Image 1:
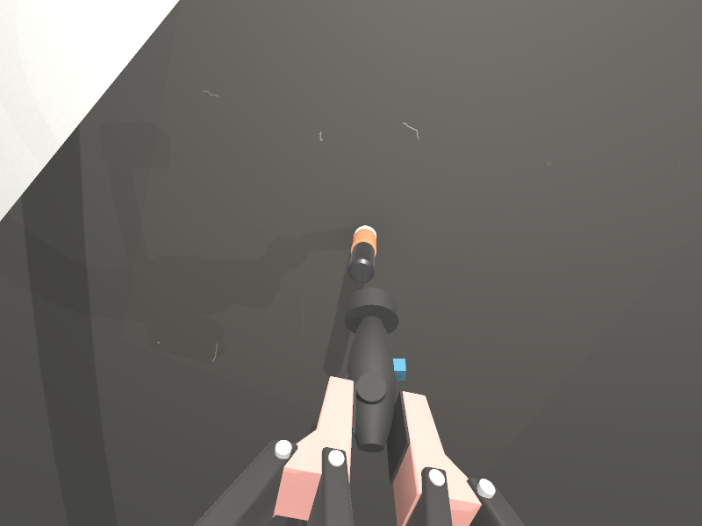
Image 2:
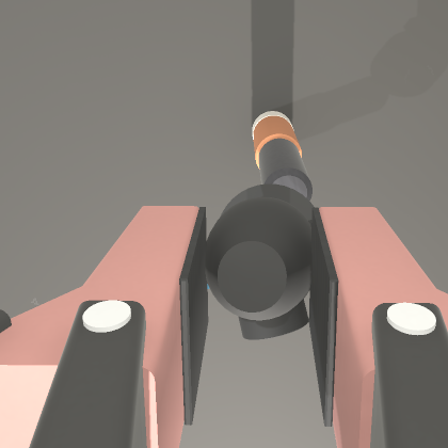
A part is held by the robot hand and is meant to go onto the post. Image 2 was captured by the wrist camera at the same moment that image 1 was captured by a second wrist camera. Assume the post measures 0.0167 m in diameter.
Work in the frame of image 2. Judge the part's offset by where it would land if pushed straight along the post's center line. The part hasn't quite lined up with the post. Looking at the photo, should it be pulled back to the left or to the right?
It should be pulled back to the right.
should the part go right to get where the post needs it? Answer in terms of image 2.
yes
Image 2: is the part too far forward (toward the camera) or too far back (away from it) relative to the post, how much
too far forward, 3.5 mm
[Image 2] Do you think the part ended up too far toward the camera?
Yes
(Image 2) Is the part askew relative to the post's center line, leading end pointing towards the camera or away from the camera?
away
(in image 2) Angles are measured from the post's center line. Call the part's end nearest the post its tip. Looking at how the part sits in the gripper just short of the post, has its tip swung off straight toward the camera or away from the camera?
Its tip has swung 22.2° away from the camera.
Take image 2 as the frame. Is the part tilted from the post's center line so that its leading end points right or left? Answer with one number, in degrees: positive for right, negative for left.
1.8
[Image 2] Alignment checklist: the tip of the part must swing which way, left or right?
left
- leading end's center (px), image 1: (371,304)
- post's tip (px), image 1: (361,272)
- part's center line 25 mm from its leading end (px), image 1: (371,346)
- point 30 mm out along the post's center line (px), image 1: (358,294)
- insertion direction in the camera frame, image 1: [0.07, -0.36, 0.93]
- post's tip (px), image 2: (288,193)
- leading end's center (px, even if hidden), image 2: (271,235)
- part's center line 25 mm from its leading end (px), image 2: (267,244)
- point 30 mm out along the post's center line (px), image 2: (298,234)
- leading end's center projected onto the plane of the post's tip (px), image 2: (265,188)
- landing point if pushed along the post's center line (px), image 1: (372,278)
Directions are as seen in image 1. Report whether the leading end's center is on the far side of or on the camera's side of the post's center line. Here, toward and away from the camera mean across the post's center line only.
far side
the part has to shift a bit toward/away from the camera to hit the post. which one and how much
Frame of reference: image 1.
toward, 3.3 mm
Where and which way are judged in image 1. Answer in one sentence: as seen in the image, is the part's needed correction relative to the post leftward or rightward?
Its needed correction is leftward.
